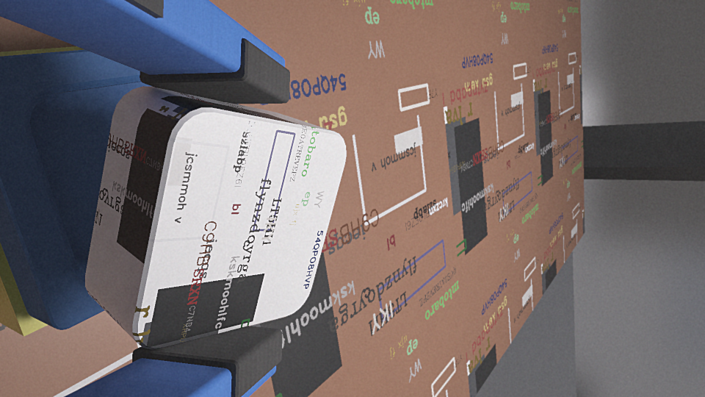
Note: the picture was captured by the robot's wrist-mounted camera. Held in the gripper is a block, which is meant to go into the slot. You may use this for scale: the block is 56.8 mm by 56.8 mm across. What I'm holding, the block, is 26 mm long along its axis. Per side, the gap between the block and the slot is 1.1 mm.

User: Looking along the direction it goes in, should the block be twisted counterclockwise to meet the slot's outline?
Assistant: Yes.

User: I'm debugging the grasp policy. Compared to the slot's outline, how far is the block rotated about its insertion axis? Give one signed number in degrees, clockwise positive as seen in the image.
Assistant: 19°

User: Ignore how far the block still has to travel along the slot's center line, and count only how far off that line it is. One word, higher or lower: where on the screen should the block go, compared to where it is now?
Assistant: higher

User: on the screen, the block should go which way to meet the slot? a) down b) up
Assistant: b

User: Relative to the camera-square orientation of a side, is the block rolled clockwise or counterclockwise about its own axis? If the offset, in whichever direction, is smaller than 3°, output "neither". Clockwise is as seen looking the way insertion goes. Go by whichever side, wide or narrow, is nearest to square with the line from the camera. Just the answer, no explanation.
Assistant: Counterclockwise

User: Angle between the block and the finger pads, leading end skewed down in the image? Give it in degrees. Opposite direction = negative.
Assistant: -17

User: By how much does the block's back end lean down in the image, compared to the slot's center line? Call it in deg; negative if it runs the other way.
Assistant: 16

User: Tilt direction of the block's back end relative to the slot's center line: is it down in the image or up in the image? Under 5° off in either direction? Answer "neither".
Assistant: Down

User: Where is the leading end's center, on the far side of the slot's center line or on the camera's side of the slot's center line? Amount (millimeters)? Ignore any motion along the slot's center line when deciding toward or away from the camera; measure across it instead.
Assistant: Camera's side, 4.2 mm
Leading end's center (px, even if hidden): [200, 199]
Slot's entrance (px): [150, 173]
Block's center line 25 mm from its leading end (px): [255, 230]
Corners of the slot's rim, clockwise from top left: [22, 97], [201, 72], [237, 224], [89, 292]
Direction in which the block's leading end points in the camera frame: [-0.75, -0.32, 0.58]
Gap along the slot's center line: 34.0 mm
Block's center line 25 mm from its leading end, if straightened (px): [259, 203]
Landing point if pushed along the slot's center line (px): [137, 194]
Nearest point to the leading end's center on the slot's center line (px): [213, 174]
